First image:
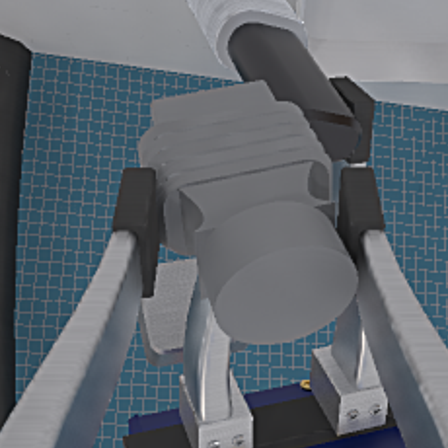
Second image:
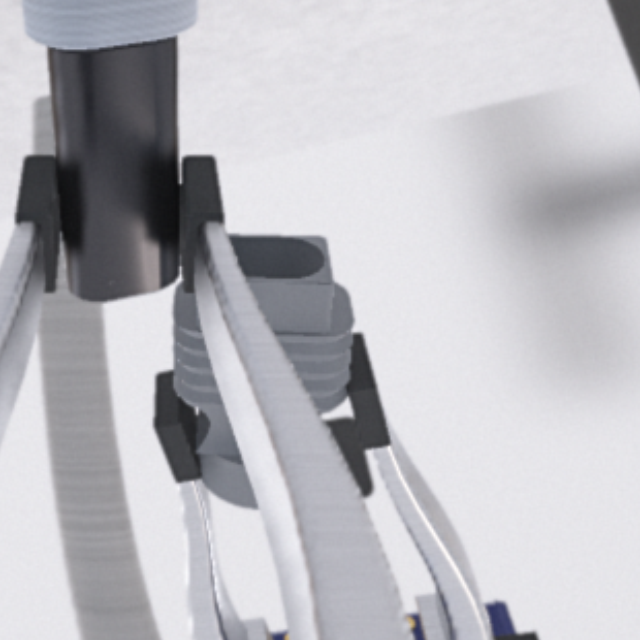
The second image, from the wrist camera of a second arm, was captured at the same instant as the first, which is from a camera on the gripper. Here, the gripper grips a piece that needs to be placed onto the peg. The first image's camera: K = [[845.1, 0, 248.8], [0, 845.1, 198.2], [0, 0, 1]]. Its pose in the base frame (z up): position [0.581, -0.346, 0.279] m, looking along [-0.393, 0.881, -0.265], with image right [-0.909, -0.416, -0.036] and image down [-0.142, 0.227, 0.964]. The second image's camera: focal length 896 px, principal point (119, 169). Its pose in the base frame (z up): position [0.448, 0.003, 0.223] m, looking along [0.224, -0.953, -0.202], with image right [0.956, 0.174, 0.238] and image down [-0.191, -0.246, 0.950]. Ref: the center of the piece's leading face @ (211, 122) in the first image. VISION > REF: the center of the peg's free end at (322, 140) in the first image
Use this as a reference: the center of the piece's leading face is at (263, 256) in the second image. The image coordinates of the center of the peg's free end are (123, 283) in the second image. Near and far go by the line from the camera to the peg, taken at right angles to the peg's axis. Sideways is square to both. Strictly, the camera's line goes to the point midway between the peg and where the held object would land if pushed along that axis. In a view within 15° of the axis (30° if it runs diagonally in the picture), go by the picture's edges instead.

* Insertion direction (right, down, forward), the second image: [-0.04, -0.89, -0.46]
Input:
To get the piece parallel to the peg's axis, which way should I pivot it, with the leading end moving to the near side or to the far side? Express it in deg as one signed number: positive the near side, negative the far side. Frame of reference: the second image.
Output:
1
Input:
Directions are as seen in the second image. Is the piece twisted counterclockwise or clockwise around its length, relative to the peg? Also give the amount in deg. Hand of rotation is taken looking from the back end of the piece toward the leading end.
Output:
Counterclockwise, 24 degrees
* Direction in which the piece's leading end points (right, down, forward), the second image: [-0.04, -0.89, -0.45]
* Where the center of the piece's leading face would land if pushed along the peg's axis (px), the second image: (263, 255)
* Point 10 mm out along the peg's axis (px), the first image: (336, 163)
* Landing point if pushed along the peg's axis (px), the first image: (210, 122)
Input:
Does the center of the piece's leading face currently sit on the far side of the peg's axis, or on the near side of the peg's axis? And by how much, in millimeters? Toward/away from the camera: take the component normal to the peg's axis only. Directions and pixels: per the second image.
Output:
Far side, 10.4 mm
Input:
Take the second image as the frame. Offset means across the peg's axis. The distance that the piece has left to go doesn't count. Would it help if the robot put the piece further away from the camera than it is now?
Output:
No
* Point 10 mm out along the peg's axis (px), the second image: (125, 323)
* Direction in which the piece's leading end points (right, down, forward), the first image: [-0.27, -0.60, 0.76]
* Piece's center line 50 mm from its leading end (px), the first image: (272, 263)
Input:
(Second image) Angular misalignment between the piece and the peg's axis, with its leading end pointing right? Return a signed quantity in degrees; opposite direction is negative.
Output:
0
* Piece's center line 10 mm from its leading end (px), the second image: (261, 296)
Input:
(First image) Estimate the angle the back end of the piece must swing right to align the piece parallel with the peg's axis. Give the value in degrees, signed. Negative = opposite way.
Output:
1
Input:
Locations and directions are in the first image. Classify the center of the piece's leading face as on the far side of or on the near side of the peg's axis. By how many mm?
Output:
Near side, 21.0 mm
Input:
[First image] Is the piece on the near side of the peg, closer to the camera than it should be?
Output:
Yes
